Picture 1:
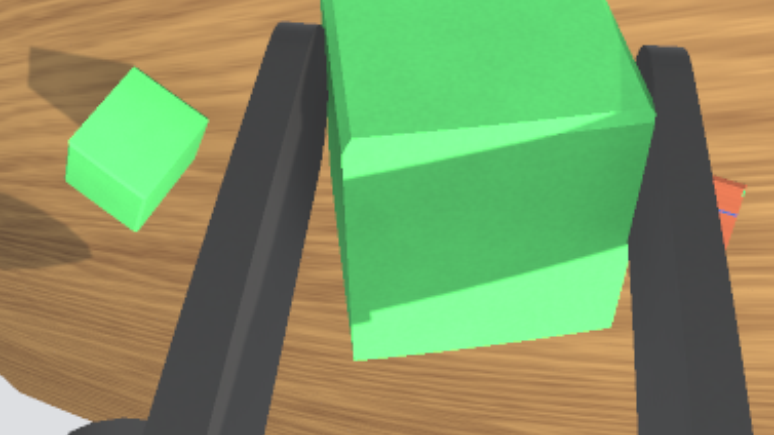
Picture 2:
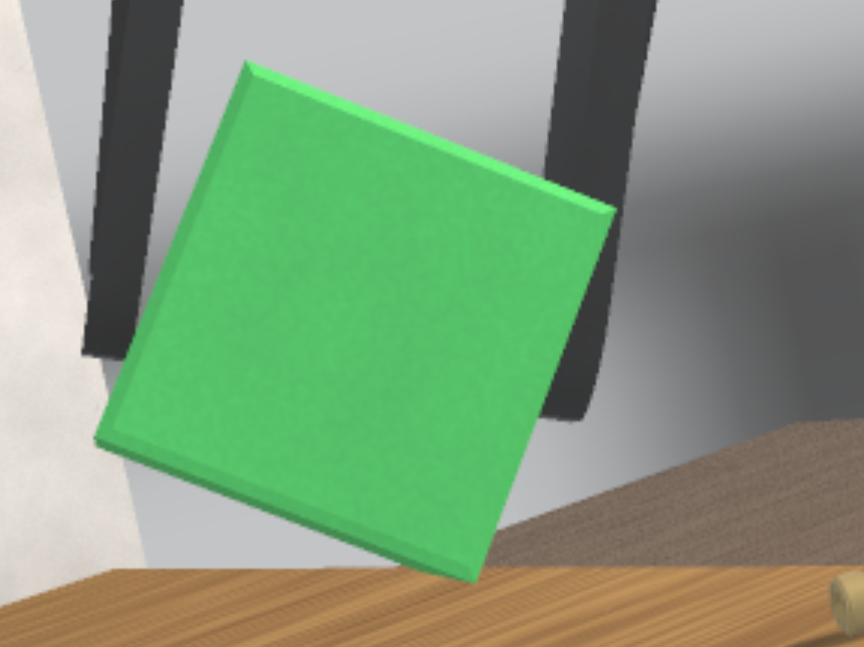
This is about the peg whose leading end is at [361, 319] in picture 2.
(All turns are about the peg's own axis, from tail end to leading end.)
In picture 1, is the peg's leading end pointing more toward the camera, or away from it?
away
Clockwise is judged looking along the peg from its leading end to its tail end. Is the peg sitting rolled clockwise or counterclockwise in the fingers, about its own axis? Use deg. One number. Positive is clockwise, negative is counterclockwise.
14
